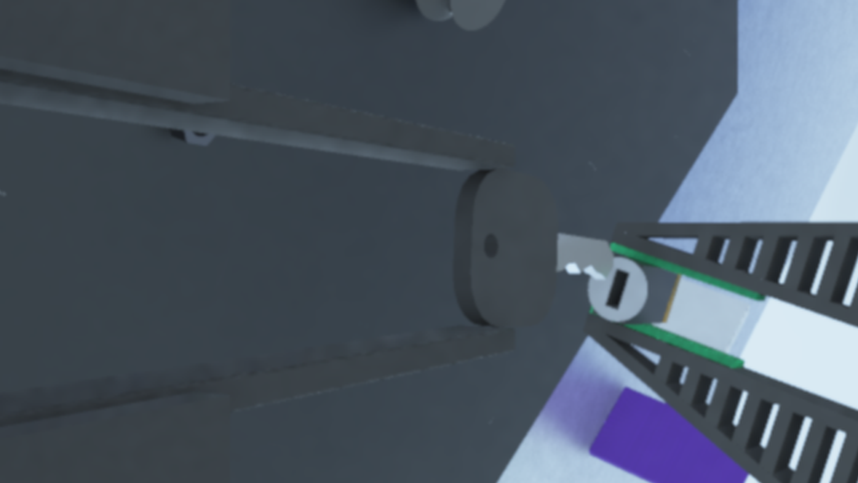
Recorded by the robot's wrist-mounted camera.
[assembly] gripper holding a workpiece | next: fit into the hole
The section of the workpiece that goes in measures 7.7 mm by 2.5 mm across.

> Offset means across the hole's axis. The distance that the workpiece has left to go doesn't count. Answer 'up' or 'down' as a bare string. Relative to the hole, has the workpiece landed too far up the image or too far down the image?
up
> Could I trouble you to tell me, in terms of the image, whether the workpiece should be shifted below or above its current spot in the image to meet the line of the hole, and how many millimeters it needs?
Below, 5.7 mm
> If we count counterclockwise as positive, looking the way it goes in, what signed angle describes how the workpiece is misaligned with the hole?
17°
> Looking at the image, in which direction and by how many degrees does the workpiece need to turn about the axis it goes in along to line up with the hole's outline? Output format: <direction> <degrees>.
clockwise 17
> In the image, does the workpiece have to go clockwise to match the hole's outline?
Yes.
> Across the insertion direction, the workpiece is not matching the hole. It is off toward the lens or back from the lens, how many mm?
Toward the lens, 1.1 mm.
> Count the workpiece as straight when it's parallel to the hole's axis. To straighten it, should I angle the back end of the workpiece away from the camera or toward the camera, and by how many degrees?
Toward the camera, 5 degrees
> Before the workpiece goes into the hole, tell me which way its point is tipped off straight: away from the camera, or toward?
Toward
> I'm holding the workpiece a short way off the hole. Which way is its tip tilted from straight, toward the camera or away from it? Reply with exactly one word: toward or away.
toward
